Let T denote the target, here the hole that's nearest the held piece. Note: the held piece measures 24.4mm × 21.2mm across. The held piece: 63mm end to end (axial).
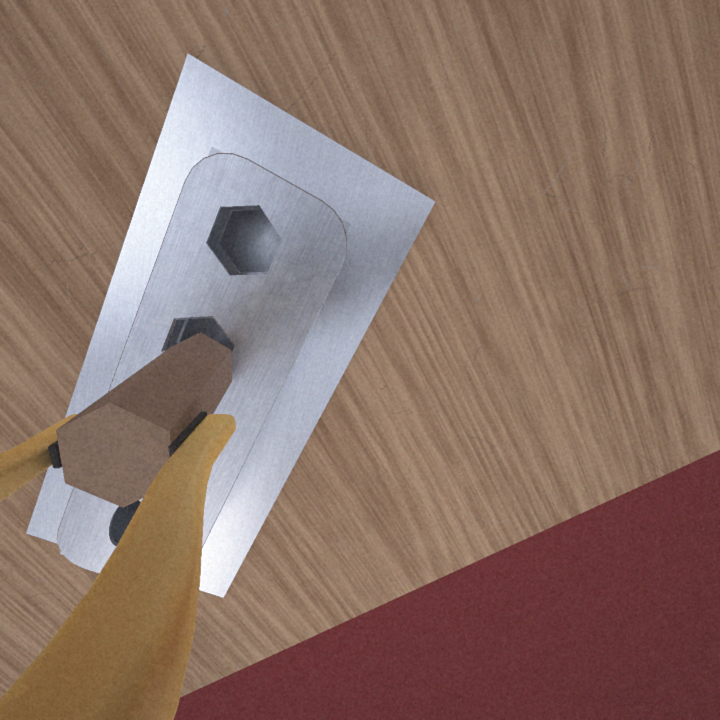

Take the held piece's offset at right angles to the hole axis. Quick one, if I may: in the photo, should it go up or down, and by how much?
Up, 5.8 mm
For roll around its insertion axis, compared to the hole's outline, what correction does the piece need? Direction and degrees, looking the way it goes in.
Clockwise 23°
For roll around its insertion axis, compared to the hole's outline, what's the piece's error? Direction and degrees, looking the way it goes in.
Counterclockwise 23°
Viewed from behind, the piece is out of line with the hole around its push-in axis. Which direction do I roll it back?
Clockwise
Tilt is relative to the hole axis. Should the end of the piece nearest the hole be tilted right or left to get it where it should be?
right
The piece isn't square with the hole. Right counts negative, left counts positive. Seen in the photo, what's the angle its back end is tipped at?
-3°
